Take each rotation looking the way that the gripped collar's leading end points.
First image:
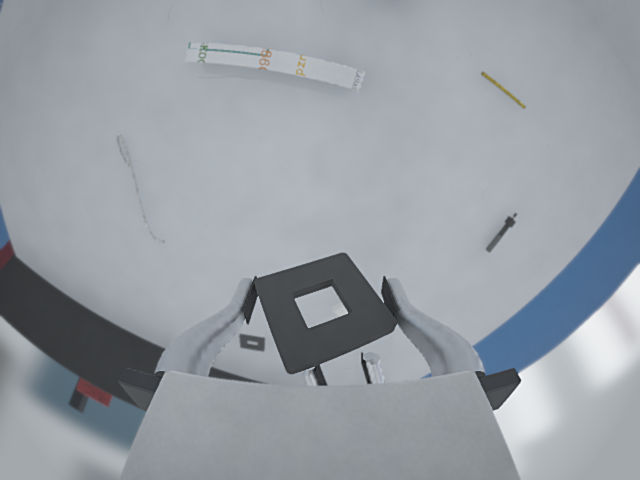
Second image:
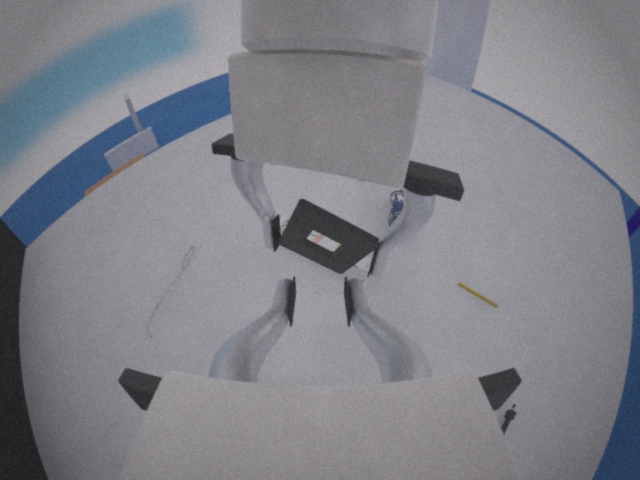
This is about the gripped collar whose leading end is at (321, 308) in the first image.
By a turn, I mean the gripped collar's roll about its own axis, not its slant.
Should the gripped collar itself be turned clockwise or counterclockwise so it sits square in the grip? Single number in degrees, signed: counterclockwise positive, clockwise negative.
-24
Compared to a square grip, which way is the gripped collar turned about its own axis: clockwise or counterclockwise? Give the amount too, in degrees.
Counterclockwise, 24 deg
